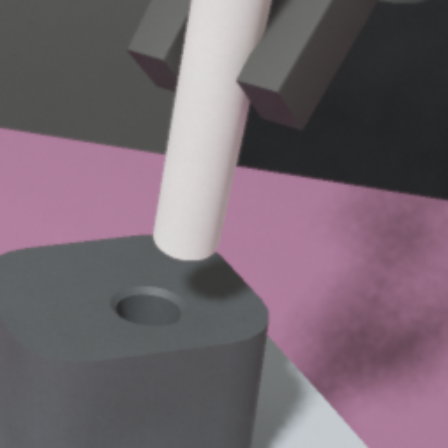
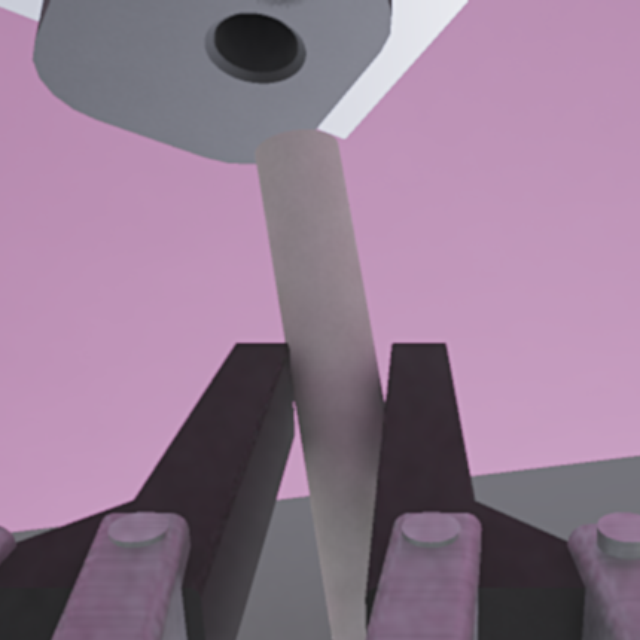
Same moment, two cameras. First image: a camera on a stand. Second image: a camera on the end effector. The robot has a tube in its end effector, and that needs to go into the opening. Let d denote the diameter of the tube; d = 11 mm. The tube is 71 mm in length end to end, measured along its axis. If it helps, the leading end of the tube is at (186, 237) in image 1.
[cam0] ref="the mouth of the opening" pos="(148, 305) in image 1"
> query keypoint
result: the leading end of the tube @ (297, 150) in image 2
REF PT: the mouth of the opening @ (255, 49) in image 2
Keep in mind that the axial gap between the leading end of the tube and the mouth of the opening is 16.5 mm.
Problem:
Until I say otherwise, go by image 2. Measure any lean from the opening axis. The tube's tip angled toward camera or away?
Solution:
toward

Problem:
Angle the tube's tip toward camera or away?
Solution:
away

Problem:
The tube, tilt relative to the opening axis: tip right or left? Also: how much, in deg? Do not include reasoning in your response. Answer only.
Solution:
left, 12°

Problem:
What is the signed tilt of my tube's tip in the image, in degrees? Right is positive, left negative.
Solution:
-12°

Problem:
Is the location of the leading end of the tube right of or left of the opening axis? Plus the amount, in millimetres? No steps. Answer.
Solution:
right, 6 mm

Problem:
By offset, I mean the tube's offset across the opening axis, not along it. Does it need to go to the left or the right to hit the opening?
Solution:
left

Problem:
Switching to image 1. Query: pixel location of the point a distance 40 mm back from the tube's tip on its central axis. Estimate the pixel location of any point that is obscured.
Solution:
(223, 43)

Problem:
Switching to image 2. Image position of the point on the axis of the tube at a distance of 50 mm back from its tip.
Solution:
(360, 526)

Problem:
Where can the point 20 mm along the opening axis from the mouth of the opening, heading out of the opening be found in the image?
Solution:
(245, 170)

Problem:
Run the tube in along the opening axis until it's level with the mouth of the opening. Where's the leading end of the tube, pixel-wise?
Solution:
(303, 51)

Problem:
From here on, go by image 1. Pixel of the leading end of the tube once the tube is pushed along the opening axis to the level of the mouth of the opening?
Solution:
(177, 319)

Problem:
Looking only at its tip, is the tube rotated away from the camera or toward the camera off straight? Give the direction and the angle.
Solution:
Away from the camera, 15°

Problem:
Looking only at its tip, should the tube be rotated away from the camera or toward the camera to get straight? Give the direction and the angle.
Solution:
Toward the camera, 15°
